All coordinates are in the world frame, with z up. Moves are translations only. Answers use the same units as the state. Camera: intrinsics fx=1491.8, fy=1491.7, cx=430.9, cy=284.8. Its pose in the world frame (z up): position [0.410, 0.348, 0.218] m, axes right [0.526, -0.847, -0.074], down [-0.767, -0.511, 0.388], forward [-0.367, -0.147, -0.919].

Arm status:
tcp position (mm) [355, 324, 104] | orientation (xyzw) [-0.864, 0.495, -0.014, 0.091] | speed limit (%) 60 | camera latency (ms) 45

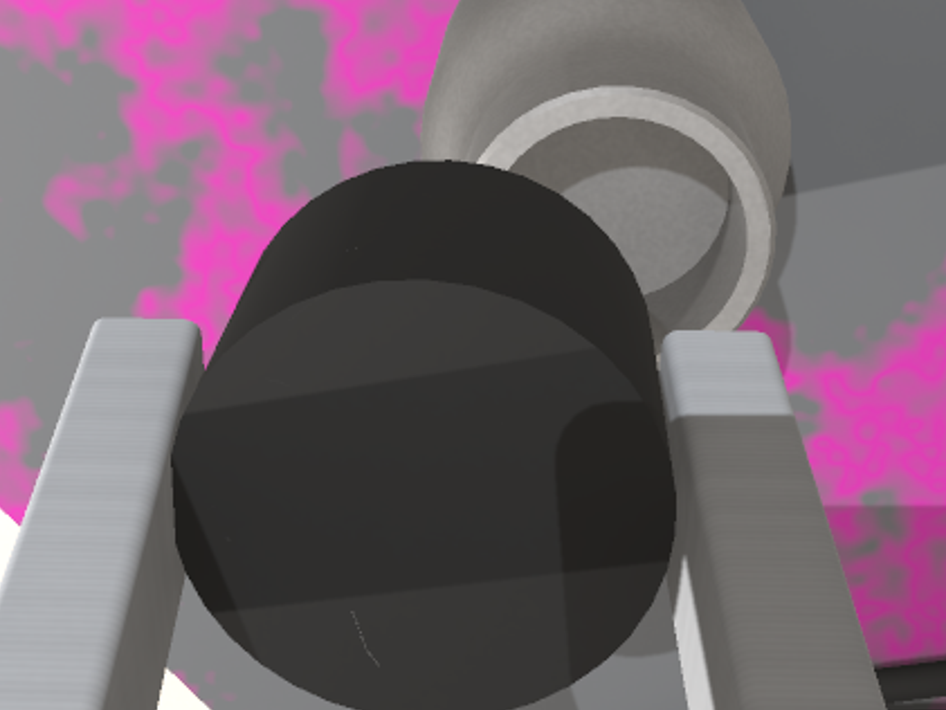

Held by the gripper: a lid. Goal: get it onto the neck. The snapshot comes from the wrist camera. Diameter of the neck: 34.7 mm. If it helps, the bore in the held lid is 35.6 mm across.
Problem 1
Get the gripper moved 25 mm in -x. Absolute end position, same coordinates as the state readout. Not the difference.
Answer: [330, 324, 104]
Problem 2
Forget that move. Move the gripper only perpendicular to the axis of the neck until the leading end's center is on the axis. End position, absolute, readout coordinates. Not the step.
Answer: [365, 310, 104]
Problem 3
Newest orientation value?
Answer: [-0.864, 0.495, -0.014, 0.091]
